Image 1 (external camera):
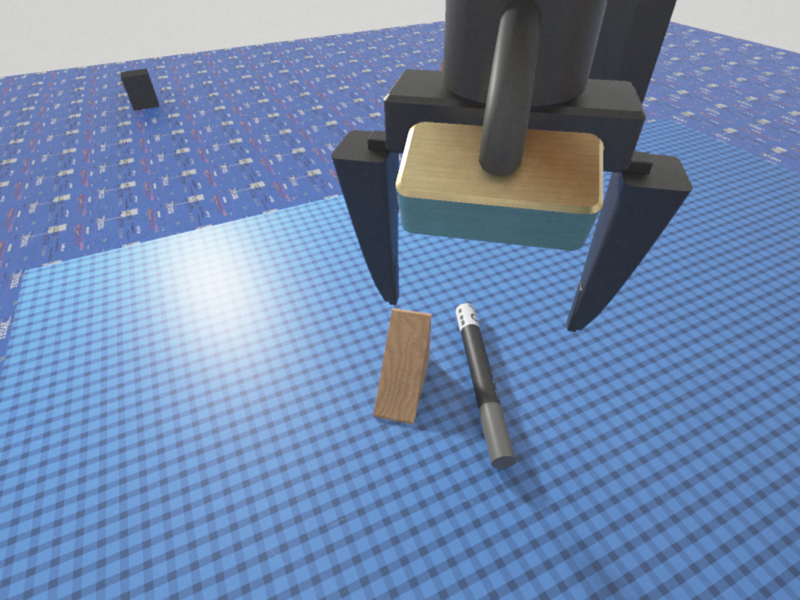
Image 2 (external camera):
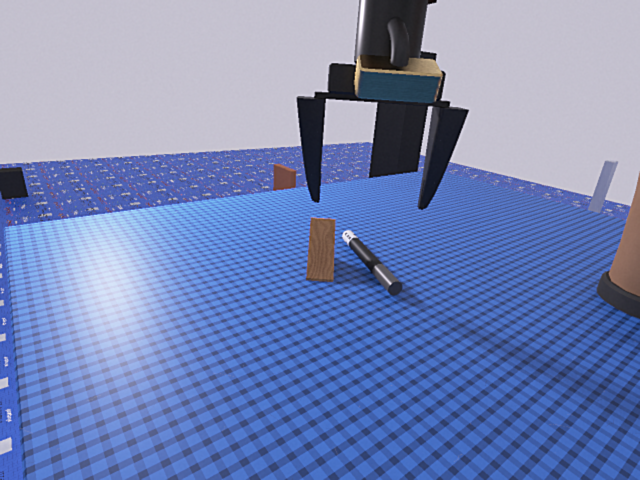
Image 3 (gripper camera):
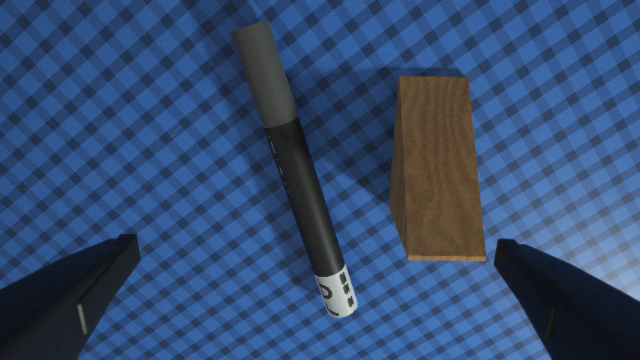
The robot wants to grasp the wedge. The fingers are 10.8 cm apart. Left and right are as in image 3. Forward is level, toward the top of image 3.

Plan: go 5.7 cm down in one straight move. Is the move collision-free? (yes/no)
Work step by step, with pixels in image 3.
Path of the gripper's tip: (317, 249) to (318, 182)
Height above the table: 7.5 cm to 1.8 cm
After 3.7 cm, a finger hits the wedge at (469, 213).
Answer: no
